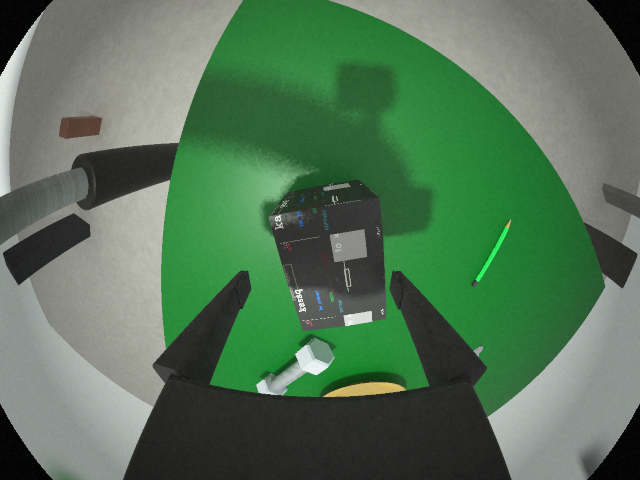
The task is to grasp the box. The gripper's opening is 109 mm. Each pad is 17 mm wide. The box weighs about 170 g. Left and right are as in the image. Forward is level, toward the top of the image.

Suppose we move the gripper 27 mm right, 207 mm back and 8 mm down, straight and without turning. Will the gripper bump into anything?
No
